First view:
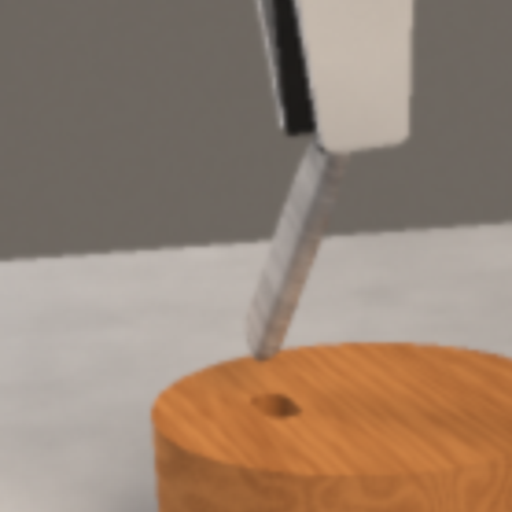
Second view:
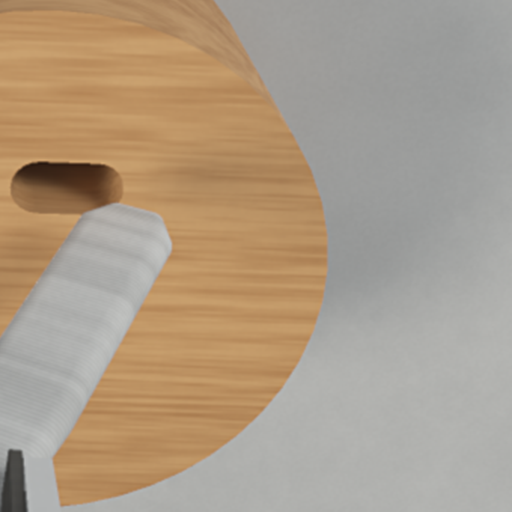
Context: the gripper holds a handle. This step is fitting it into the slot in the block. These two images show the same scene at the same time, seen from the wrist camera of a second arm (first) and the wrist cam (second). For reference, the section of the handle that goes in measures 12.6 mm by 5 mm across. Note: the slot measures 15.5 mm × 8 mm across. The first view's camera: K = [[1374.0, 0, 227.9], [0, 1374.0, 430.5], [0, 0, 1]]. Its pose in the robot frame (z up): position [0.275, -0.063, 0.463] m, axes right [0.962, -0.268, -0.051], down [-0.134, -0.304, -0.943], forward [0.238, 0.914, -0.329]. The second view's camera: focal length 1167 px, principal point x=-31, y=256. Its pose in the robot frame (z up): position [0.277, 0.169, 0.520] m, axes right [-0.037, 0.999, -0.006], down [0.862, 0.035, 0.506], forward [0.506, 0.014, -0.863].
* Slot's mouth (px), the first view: x=275, y=405
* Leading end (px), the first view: x=256, y=349
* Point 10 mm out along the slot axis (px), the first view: x=273, y=357
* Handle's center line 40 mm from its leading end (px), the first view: x=318, y=182
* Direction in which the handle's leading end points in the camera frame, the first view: [-0.27, 0.72, 0.64]
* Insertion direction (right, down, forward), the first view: [0.05, 0.94, 0.33]
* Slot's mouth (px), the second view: x=67, y=188
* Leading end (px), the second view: x=135, y=216
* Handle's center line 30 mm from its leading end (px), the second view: x=40, y=372
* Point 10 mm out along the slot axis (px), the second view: x=72, y=224
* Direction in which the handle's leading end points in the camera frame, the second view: [0.45, -0.60, 0.66]
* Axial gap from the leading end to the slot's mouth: 10 mm
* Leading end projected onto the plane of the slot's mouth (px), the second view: x=127, y=183
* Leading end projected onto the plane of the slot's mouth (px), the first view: x=258, y=394

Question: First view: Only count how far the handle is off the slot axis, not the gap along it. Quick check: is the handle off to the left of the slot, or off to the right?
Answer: It's off to the left.

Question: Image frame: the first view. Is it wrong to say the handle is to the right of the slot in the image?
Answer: Yes

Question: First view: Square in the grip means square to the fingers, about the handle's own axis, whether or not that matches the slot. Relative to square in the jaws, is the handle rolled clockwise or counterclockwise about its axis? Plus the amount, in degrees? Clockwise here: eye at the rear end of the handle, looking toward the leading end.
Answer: Counterclockwise, 9 degrees

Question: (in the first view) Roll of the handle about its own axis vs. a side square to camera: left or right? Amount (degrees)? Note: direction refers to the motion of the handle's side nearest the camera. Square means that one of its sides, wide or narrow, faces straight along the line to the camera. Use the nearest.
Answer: Hard to tell from this view: somewhere between 17 degrees right and 45 degrees right. I'd look again from closer, or from another side.

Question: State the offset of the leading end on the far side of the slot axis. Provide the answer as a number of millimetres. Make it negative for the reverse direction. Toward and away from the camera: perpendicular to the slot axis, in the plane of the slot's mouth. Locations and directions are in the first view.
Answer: 8

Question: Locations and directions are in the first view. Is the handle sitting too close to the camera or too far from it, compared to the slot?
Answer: Too far

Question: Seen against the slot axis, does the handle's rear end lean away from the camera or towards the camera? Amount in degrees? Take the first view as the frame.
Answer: Towards, 22 degrees

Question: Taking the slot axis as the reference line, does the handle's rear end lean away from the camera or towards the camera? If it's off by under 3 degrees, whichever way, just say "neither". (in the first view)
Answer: Towards

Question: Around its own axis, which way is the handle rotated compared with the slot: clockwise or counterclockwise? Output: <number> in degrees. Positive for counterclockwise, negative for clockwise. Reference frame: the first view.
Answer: 2
